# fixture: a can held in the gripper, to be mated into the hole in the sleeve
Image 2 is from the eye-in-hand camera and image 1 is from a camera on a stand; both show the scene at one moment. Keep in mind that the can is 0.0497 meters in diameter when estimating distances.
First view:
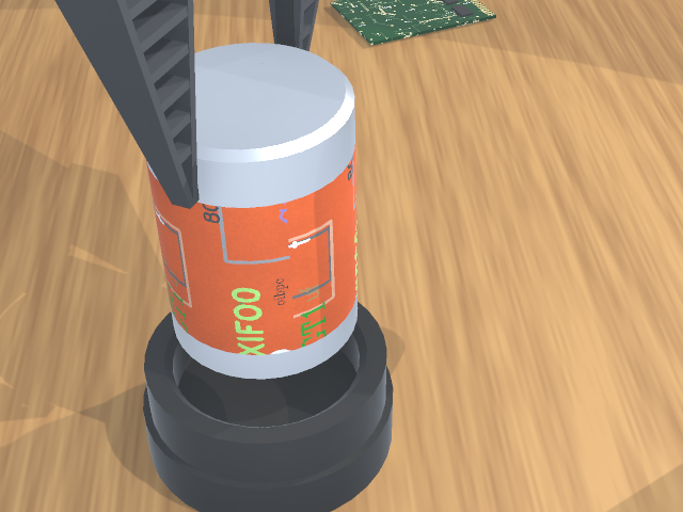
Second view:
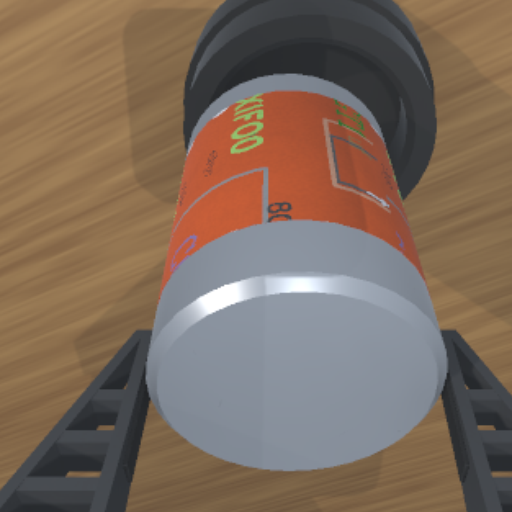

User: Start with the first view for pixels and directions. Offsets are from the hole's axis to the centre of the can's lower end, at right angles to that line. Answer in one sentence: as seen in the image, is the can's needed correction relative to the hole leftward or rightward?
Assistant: Its needed correction is leftward.

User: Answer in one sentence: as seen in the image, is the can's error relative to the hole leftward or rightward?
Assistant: Its error is rightward.

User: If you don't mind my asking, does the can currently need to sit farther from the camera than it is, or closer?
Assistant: closer

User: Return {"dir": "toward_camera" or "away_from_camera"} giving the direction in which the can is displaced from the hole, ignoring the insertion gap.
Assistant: {"dir": "away_from_camera"}

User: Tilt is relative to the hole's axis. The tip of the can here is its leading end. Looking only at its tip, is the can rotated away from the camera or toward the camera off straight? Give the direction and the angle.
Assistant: Away from the camera, 1.9°

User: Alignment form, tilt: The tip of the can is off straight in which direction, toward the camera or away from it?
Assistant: The tip is off straight by 1.9° away from the camera.

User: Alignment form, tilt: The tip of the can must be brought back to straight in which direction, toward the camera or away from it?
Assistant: The tip must be brought back 1.9° toward the camera.
